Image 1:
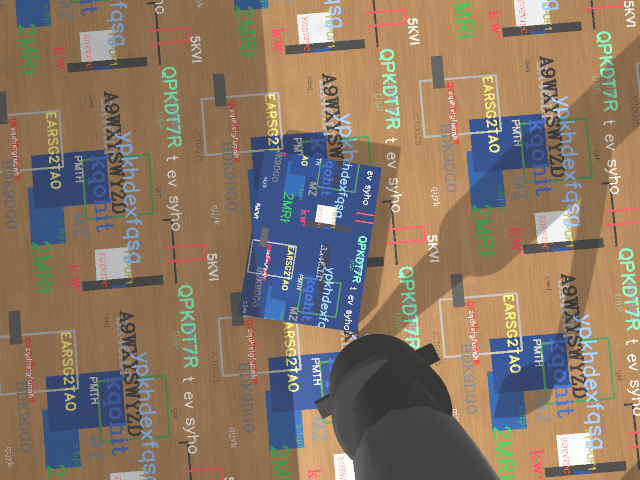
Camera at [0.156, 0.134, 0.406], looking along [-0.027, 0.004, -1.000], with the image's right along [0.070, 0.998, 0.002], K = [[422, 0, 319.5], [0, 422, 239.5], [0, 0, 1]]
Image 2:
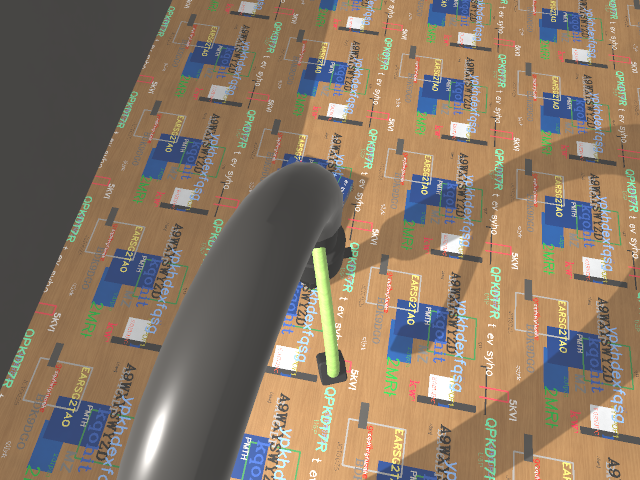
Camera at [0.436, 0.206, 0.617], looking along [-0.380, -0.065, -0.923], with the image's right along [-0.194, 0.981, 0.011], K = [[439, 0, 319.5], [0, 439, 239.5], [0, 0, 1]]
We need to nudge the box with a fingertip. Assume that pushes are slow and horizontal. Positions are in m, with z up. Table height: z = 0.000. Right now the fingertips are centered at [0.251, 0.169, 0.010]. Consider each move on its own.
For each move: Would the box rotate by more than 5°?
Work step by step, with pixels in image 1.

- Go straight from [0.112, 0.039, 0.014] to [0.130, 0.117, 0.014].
Center of mass: [310, 240]
Path: [214, 211] to [298, 224]
Looking along the push, its line passes 0.013 m left of the center of mass.
Pushing on the left turns it clockwise.
Answer: Yes

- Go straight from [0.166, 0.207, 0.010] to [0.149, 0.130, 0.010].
Center of mass: [310, 240]
Path: [397, 256] to [314, 243]
Looking along the push, its line passes 0.002 m left of the center of mass.
That leaves almost no lever to turn it.
Answer: No
